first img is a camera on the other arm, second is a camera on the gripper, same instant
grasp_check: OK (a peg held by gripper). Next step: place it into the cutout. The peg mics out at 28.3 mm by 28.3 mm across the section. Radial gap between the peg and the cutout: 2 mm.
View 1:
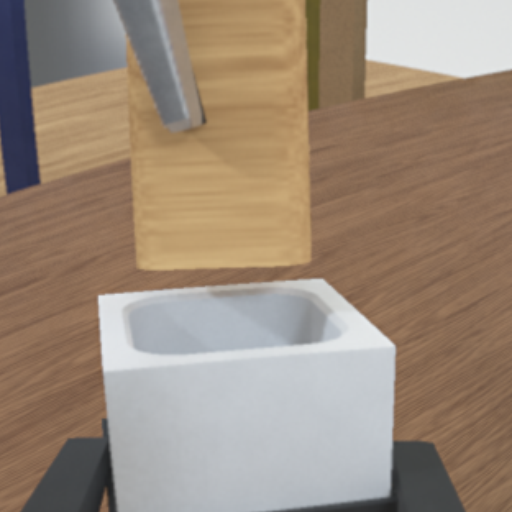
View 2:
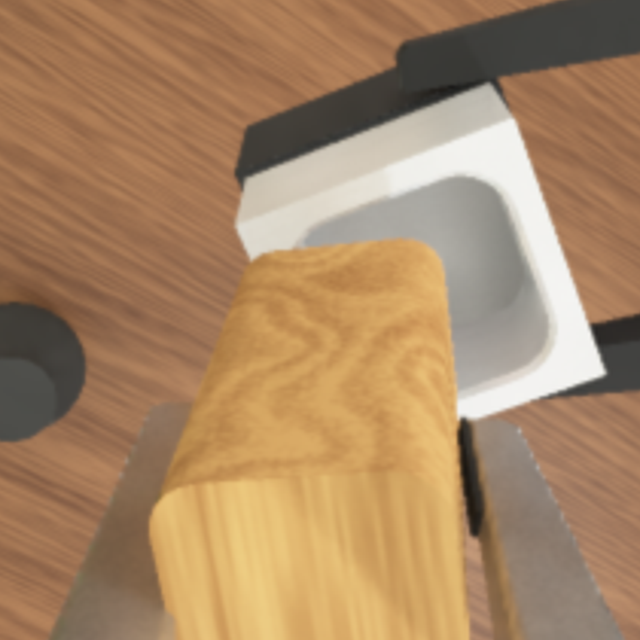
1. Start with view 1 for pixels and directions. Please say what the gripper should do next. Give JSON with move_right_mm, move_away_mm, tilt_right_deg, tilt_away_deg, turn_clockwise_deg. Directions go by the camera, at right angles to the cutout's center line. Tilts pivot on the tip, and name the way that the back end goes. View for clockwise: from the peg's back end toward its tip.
{"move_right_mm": -0.1, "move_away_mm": -11.2, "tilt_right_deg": 1, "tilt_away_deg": -5, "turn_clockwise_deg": -14}
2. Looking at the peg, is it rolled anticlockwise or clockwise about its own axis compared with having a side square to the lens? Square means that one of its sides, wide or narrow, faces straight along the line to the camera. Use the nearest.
clockwise
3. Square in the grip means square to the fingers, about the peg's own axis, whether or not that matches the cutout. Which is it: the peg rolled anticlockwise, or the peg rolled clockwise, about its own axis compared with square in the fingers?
anticlockwise
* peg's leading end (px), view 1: (228, 255)
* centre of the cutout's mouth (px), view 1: (229, 317)
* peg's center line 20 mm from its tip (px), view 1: (223, 139)
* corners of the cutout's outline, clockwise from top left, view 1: (125, 299), (303, 286), (354, 338), (135, 357)
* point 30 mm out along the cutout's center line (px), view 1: (224, 131)
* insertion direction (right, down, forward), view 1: [0.01, 0.92, 0.40]
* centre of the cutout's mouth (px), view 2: (423, 301)
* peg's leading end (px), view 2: (349, 338)
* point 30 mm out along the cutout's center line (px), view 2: (443, 393)
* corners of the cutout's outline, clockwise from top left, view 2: (278, 243), (492, 161), (564, 357), (360, 428)
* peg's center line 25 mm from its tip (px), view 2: (336, 426)
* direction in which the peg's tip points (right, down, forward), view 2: [0.12, -0.36, 0.92]
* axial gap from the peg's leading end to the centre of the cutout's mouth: 8 mm
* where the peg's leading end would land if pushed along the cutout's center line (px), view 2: (348, 316)
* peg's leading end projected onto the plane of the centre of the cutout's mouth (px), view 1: (229, 298)
